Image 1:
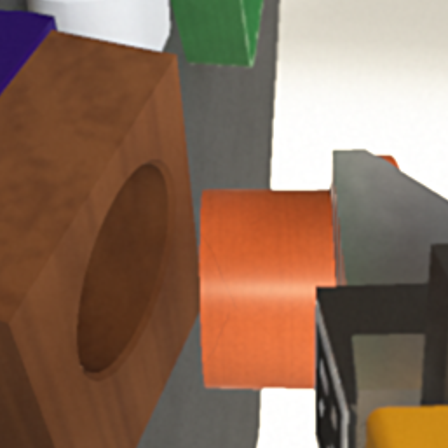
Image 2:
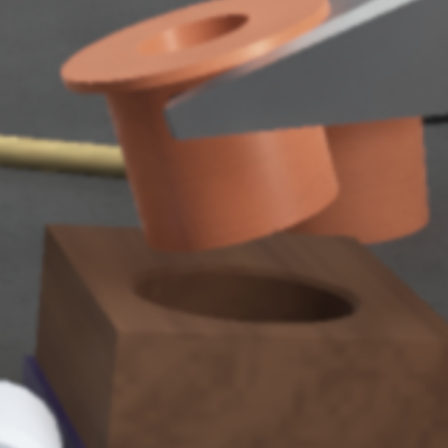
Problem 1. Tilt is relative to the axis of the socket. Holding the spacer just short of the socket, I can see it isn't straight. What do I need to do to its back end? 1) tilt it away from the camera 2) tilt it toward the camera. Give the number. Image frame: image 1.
2
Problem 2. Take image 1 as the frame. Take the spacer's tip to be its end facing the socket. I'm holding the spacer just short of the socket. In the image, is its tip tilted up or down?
Down
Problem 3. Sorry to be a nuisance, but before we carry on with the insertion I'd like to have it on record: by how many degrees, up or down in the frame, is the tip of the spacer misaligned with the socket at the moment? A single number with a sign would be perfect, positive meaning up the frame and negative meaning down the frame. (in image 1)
-17°
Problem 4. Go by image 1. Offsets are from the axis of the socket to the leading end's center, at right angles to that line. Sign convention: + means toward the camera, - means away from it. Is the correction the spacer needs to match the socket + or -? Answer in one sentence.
The correction is +.
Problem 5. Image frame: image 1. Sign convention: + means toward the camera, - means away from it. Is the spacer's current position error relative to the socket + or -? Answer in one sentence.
The error is -.
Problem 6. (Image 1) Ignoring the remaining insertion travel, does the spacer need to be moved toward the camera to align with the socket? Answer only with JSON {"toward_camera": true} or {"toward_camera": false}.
{"toward_camera": true}
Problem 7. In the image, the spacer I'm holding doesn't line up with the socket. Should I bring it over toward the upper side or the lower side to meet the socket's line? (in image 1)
lower
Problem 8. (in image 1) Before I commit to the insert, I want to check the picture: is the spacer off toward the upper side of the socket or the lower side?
It's off toward the upper side in the picture.
